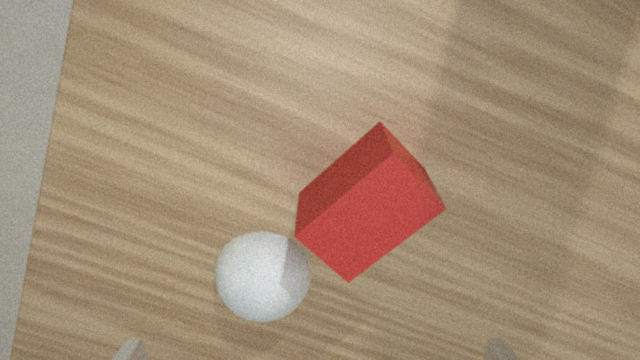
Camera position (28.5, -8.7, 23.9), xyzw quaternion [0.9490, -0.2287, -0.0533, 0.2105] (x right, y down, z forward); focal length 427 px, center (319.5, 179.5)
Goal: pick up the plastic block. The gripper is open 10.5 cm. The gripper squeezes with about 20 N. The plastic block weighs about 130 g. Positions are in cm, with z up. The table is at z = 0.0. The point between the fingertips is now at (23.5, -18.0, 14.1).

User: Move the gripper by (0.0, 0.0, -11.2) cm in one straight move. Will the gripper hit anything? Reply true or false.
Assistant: true

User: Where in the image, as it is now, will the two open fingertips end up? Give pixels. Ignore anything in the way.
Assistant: (222, 193) and (414, 192)

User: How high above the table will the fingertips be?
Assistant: 2.9 cm
